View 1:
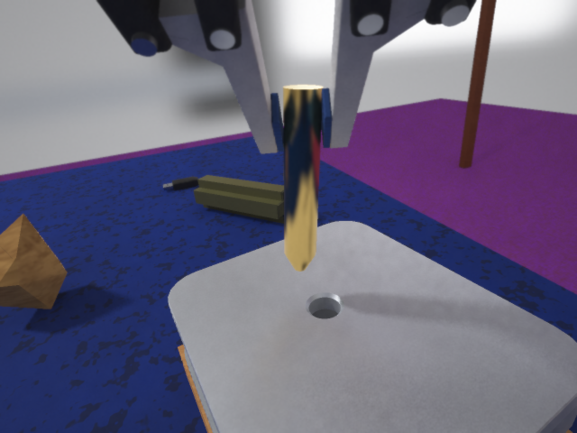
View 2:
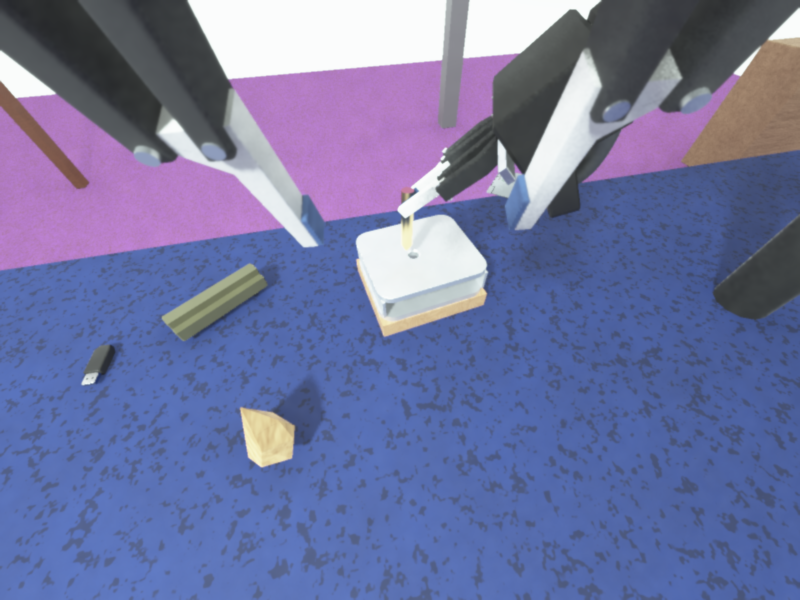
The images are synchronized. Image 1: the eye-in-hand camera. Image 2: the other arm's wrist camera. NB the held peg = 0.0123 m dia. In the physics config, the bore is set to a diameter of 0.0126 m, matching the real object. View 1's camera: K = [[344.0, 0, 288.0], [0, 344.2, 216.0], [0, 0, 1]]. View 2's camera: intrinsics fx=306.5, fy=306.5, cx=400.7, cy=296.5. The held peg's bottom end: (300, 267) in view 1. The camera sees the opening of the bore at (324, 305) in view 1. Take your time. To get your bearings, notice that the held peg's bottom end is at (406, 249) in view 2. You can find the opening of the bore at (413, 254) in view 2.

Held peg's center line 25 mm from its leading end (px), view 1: (300, 210)
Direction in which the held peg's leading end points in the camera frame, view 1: [0.00, 0.89, 0.45]
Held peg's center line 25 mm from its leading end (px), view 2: (406, 229)
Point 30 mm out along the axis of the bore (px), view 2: (413, 232)
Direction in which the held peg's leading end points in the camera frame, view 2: [0.00, 0.70, 0.71]
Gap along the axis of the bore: 14.0 mm
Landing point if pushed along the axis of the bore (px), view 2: (406, 258)
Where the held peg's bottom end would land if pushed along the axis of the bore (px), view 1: (302, 295)
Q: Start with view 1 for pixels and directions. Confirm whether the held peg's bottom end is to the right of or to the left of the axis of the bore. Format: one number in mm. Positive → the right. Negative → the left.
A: -8.6
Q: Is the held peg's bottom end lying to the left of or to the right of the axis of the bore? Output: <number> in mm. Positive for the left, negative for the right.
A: 8.6
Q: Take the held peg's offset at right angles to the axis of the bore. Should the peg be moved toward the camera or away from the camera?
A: toward the camera
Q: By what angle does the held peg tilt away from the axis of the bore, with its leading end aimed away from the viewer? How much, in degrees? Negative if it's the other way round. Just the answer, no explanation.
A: 0.2
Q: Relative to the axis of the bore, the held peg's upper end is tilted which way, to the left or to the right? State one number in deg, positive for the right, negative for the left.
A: 5.0
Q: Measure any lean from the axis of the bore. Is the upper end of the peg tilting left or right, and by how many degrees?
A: Right, 5.0 degrees
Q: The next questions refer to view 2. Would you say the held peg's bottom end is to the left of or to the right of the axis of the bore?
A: Left
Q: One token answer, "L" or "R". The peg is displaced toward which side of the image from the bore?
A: L
